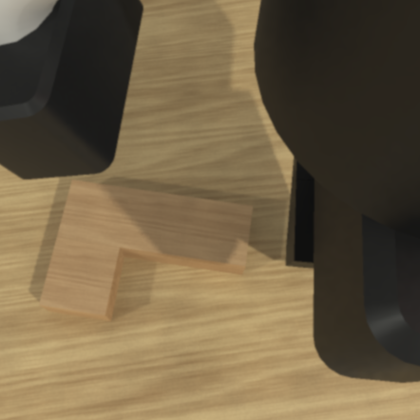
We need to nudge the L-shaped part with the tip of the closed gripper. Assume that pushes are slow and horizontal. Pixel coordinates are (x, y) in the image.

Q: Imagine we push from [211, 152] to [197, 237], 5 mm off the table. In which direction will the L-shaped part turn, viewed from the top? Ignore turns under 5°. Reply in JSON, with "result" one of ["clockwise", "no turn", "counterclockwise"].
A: {"result": "clockwise"}
